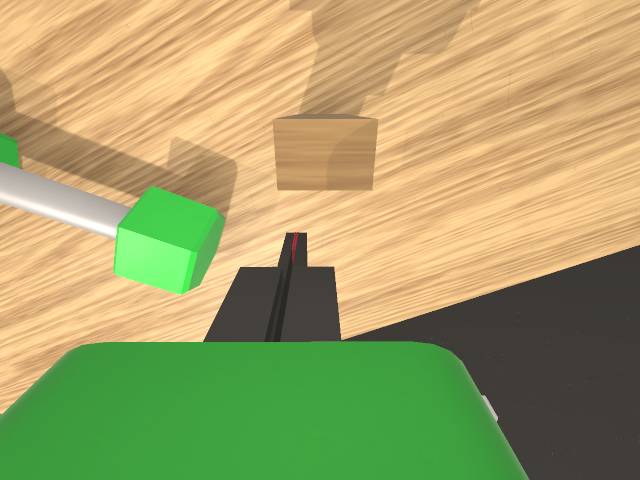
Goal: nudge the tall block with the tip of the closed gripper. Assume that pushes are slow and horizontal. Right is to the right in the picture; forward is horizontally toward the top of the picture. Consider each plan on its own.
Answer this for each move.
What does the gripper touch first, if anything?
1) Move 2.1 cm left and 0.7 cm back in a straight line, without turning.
Nothing
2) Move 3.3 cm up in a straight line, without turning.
Nothing
